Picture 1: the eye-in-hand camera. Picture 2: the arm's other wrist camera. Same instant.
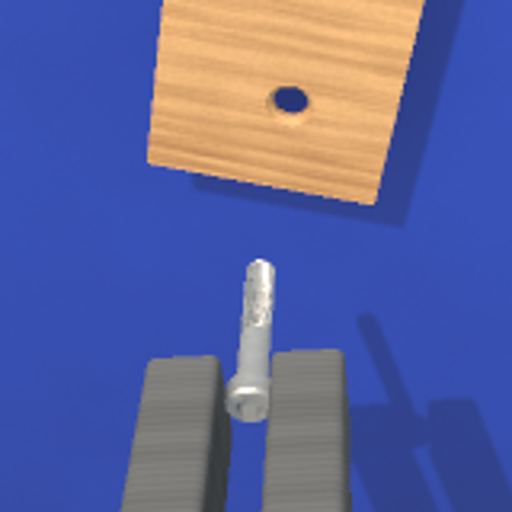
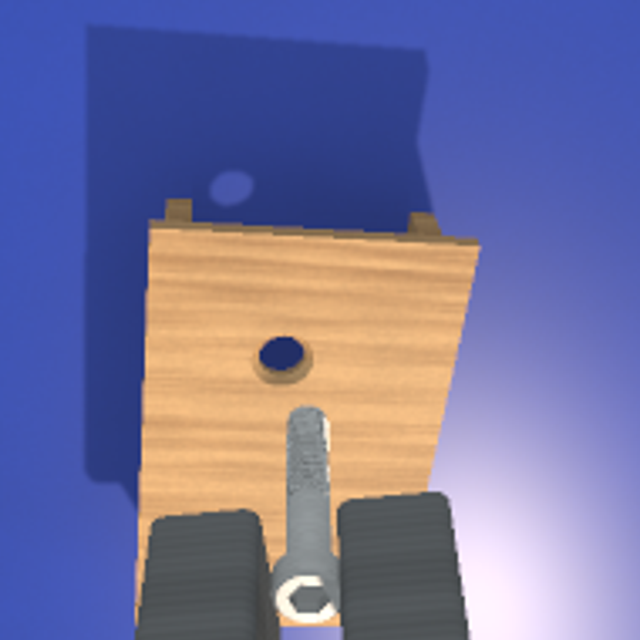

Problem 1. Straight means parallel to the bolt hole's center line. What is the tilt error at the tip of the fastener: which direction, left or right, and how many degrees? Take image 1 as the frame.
Left, 5°
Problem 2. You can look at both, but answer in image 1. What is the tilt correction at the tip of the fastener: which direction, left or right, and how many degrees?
Right, 5°
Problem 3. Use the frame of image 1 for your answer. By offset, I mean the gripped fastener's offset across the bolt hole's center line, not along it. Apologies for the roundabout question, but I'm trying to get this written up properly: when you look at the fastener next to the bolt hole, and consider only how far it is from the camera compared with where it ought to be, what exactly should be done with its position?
Move it closer to the camera
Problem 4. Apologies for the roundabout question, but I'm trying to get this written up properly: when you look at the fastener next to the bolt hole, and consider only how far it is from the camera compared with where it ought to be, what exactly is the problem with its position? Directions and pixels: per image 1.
It's too far from the camera
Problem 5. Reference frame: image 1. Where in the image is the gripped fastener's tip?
(260, 270)
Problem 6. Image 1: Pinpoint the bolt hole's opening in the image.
(290, 105)
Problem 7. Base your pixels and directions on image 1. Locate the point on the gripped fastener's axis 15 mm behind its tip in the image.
(254, 350)
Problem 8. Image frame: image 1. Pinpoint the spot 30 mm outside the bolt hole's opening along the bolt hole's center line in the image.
(262, 234)
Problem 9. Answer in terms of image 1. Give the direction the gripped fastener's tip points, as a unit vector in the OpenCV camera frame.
[-0.05, -0.55, 0.83]
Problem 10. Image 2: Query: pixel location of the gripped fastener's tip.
(307, 420)
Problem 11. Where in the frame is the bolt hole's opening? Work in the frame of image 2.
(282, 360)
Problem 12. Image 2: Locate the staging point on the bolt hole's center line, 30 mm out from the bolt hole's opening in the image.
(306, 524)
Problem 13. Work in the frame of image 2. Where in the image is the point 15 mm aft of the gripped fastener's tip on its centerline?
(308, 522)
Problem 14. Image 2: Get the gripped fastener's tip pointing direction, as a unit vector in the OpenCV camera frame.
[0.01, -0.62, 0.79]
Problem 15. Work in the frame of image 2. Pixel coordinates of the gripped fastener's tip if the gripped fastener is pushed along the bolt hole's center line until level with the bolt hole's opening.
(285, 286)
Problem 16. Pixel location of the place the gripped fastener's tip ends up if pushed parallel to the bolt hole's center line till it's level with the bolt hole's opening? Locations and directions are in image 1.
(284, 157)
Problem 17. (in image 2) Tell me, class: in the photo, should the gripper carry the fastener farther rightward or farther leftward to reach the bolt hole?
It should carry it farther leftward.
